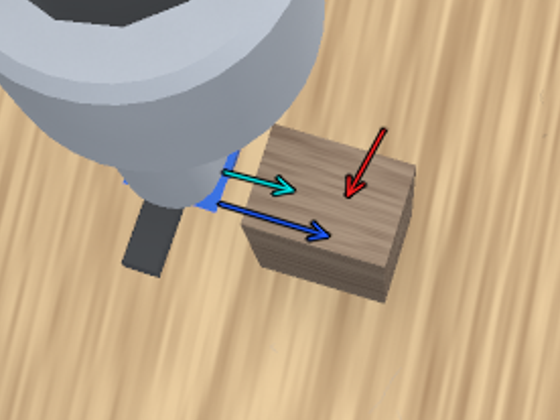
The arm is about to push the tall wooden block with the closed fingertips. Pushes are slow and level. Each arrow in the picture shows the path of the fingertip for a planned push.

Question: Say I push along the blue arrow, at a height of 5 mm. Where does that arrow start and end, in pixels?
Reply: From [219, 203] to [326, 235]

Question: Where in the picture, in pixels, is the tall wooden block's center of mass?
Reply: [332, 219]

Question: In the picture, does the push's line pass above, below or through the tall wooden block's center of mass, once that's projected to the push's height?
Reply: Through it

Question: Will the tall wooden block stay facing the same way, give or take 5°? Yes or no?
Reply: Yes
